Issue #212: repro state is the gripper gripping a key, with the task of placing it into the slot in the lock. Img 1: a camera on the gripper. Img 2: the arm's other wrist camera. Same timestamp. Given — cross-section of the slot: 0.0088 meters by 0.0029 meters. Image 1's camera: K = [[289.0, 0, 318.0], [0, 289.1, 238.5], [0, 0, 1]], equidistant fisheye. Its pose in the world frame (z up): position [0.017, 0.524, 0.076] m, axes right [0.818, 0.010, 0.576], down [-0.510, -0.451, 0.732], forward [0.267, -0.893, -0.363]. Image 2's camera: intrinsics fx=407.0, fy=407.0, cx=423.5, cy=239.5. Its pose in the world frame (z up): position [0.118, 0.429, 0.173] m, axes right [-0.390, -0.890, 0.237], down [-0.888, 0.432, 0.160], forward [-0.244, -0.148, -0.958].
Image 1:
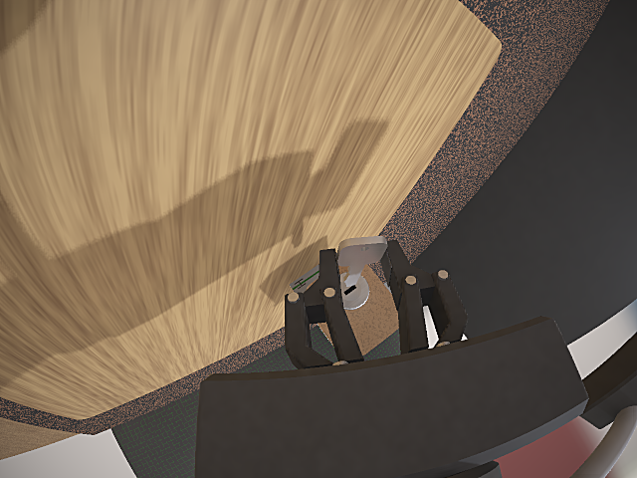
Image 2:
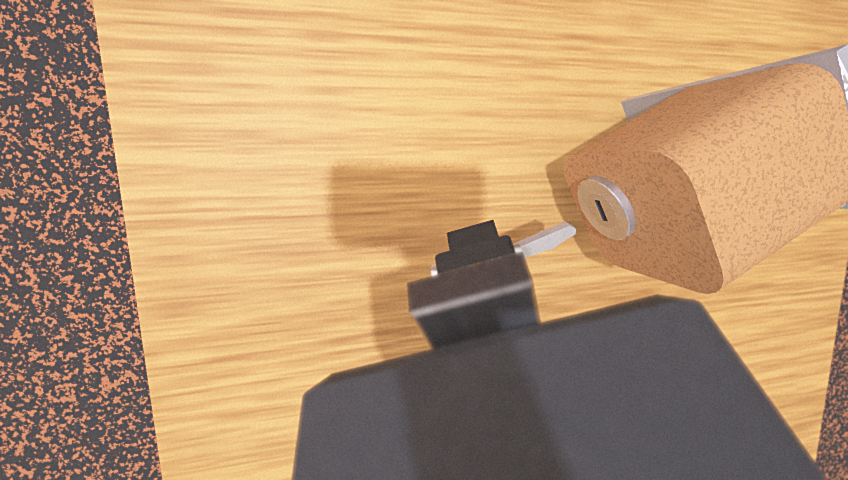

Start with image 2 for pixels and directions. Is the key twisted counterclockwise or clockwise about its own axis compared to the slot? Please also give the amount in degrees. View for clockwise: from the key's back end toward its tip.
28° clockwise

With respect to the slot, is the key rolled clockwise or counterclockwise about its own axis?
clockwise

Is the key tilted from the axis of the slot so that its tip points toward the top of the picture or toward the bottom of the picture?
down

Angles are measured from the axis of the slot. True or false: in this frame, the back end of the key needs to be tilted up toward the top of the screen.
False

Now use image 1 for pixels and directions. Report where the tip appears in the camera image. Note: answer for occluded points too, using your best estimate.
[348, 284]

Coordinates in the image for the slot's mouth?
[350, 289]

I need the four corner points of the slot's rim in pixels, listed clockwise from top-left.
[343, 292], [354, 284], [356, 287], [346, 295]

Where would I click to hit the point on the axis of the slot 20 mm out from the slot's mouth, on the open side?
[351, 281]

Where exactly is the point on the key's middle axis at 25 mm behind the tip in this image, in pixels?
[354, 268]

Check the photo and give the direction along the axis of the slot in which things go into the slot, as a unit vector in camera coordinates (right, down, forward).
[0.06, 0.40, 0.91]

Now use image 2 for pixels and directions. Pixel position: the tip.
[573, 229]

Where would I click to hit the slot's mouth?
[601, 210]

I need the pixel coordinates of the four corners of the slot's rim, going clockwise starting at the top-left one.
[594, 199], [599, 200], [608, 221], [602, 220]

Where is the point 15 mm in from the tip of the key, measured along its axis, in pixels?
[537, 245]

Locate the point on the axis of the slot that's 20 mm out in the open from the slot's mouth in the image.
[556, 238]

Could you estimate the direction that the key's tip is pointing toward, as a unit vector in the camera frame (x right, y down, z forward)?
[0.92, -0.37, 0.15]

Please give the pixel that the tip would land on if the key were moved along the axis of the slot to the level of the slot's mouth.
[599, 213]

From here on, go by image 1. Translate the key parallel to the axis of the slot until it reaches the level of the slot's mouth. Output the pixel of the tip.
[347, 289]
